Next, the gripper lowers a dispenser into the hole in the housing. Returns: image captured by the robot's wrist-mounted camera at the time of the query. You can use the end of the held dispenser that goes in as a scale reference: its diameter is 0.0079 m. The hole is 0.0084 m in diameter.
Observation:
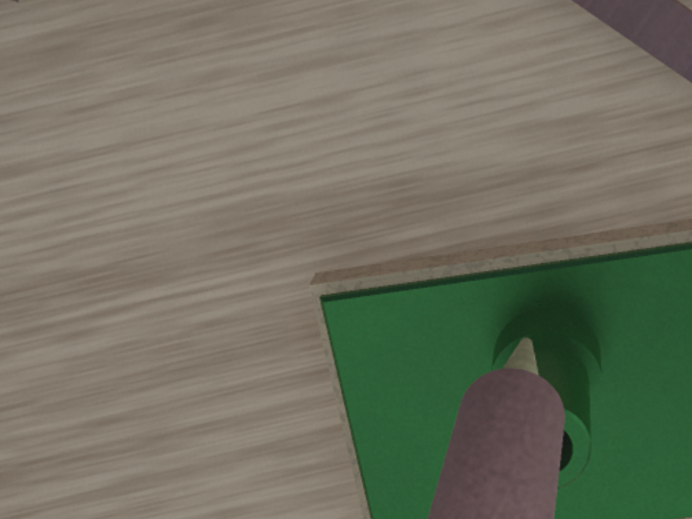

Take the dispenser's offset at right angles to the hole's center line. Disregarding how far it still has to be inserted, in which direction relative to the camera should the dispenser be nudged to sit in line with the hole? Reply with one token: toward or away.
away
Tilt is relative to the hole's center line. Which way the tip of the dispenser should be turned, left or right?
It should be turned to the left.
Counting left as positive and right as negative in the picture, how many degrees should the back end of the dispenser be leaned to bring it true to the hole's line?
-2°
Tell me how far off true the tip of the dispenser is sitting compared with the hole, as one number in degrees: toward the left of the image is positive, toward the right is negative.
-2°
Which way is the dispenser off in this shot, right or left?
It's off to the left.
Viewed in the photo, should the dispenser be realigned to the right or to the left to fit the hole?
Right
